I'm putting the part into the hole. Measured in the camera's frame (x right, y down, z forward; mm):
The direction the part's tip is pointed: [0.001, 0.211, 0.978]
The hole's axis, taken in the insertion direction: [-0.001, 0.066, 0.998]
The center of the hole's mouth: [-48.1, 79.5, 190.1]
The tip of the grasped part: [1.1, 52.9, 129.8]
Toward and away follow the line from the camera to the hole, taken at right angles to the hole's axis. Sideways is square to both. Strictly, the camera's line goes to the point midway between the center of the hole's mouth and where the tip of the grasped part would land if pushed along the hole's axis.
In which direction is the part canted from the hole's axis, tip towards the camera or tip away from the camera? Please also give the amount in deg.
Away, 7.7°

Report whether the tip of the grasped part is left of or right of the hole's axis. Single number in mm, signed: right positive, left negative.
36.5

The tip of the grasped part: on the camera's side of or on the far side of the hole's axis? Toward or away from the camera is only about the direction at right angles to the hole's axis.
Camera's side
